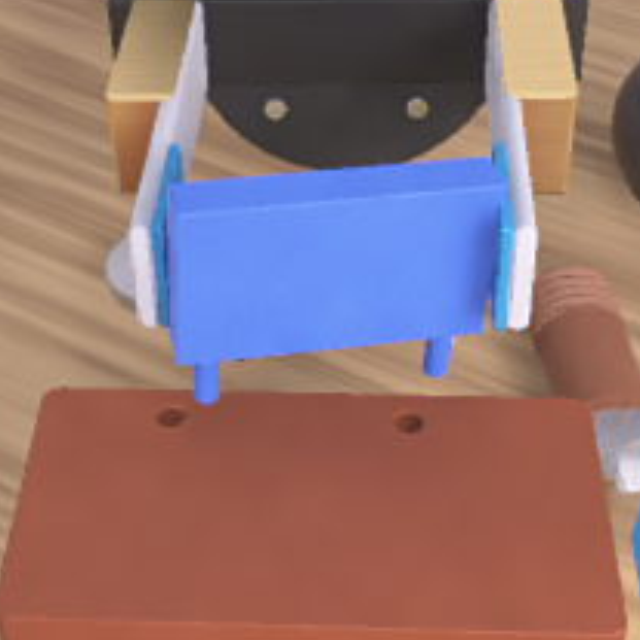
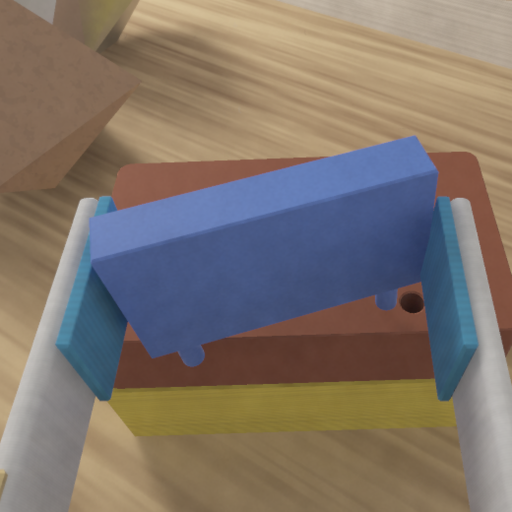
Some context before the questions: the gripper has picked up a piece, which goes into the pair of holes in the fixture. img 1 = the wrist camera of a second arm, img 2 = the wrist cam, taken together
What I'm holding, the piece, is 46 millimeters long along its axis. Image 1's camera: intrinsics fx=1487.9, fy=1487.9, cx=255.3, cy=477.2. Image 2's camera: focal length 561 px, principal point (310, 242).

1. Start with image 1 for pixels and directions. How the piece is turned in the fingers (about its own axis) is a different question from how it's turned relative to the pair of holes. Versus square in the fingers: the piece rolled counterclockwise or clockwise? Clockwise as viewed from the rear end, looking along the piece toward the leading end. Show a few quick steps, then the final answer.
Across its leading end, its midline runs from (193, 398) to (446, 370)
Square in the fingers, that would run from (192, 374) to (451, 393)
So it's rolled about 16° counterclockwise
Answer: counterclockwise
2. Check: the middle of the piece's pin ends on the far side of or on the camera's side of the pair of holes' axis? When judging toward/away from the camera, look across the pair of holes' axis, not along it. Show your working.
Image 1: leading end at (321, 383), pair of holes at (289, 418)
Image 2: leading end at (292, 329), pair of holes at (317, 305)
Let g be the gap along the axis, d the offset away from image 1's camera, and s the offset to the right in image 1
s ≈ 6.3 mm
In image 1 it looks 6.8 mm out along the axis: 0.75 g + 0.66 d - 0.01 s = 6.8
In image 2 it looks -5.4 mm out along the axis: 0.53 g - 0.85 d - 0.01 s = -5.4
Solving: g = 2.3 mm, d = 7.7 mm
Answer: far side
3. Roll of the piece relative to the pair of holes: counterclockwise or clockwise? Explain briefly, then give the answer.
Across its leading end, its midline runs from (193, 398) to (446, 370)
Matched to the pair of holes, that would run from (191, 376) to (451, 391)
So it's rolled about 15° counterclockwise
Answer: counterclockwise
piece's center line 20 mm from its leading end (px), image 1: (328, 302)
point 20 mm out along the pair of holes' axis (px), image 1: (289, 337)
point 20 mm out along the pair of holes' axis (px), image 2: (315, 256)
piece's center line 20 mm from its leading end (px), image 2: (281, 280)
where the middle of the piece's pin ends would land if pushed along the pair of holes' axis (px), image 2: (292, 334)
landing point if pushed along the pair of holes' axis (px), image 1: (321, 393)
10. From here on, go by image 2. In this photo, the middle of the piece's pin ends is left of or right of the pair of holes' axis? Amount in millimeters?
6.6 mm left
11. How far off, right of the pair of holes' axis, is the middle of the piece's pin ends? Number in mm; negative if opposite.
-6.6
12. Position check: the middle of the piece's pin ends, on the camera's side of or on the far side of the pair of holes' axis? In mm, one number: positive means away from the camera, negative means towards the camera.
-7.6
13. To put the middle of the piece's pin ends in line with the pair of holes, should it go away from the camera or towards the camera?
away
